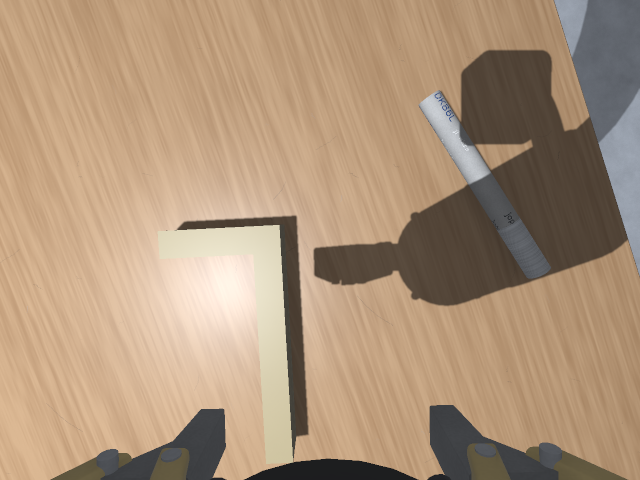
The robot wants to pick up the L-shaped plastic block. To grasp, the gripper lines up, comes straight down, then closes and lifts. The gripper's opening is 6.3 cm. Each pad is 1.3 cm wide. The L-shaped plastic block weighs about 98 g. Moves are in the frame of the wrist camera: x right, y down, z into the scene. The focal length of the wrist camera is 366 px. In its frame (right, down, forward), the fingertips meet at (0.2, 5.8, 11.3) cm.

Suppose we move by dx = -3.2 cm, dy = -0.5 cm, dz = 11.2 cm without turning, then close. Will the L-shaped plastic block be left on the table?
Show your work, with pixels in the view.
Open fingertips: (220, 326) and (322, 324)
Their height above the table: 3.7 cm
Way in: clear.
Between the pads: nothing. They close 0.8 cm short of it.
Answer: Yes

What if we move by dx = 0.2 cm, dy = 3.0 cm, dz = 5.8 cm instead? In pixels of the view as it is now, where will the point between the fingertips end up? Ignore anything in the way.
(329, 426)

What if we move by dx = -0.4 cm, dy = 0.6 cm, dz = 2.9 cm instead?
(316, 404)

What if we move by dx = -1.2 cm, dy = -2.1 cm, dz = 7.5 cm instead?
(301, 310)

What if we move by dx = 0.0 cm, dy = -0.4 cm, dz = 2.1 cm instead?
(326, 385)

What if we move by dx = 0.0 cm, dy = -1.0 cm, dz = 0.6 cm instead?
(326, 388)

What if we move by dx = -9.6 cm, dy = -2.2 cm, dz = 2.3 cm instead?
(68, 335)

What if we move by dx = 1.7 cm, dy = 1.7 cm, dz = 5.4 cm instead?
(361, 403)

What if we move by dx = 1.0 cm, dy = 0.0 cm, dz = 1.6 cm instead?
(355, 403)
